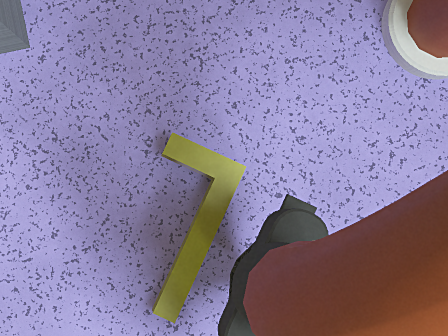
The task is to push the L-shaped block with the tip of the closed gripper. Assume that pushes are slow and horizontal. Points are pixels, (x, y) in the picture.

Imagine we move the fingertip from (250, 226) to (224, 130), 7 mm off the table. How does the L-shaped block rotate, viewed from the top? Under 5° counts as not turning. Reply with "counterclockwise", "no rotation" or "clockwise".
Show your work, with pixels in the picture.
In the picture, it goes mostly up.
The center of mass is at (196, 218).
The push's line passes right of the center of mass.
Pushing up, right of the center of mass, turns it counterclockwise.
Answer: counterclockwise
